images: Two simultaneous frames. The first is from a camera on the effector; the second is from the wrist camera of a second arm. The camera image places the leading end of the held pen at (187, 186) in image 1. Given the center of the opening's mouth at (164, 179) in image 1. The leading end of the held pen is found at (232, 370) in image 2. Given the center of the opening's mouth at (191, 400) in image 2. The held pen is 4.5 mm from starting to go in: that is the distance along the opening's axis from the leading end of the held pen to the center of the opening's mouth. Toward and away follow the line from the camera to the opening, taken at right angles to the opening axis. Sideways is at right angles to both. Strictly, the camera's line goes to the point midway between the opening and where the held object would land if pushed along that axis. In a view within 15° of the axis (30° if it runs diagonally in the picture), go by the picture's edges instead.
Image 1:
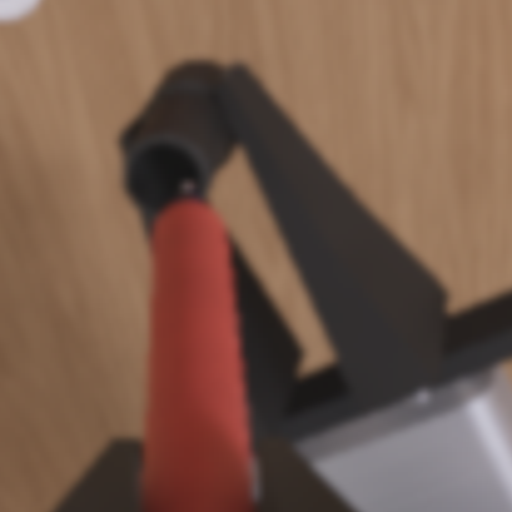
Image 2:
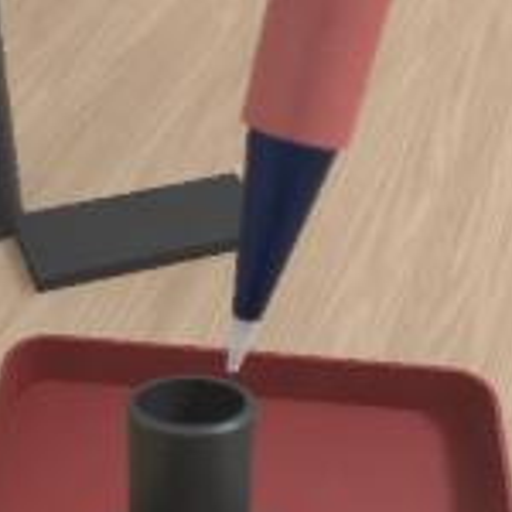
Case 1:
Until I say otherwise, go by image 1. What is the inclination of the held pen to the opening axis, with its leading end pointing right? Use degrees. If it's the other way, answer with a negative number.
-7

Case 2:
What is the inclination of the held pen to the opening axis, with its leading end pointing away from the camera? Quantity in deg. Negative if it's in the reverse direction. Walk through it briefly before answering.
Leading end at (187, 186)
50 mm back along its center line: (191, 299)
If it were straight, that would be at (122, 330)
The difference has a component of 53.8 px toward the camera
At about 6.55 px/mm, that's 53.8 / 6.55 = 8.2 mm
Its tail end leans asin(8.2 / 50) = 9° that way, so its leading end points away from the camera
So: 9

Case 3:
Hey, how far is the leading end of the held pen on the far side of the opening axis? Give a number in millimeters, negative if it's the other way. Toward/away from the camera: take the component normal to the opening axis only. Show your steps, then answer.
Image 1: leading end at (187, 186), opening at (164, 179)
Image 2: leading end at (232, 370), opening at (191, 400)
Let g be the gap along the axis, d the offset away from image 1's camera, and s the offset to the right in image 1
s ≈ 4.0 mm
In image 1 it looks -0.7 mm out along the axis: 0.42 g + 0.91 d - 0.02 s = -0.7
In image 2 it looks 3.4 mm out along the axis: 0.91 g - 0.25 d - 0.34 s = 3.4
Solving: g = 4.5 mm, d = -2.7 mm
So: -2.7
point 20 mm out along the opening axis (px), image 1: (140, 228)
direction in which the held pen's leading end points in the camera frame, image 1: [0.00, -0.48, 0.87]
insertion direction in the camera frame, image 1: [0.18, -0.56, 0.81]
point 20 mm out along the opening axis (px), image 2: (192, 224)
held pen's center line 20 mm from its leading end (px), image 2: (280, 186)
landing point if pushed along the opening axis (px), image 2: (230, 407)
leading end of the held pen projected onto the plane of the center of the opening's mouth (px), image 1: (192, 176)
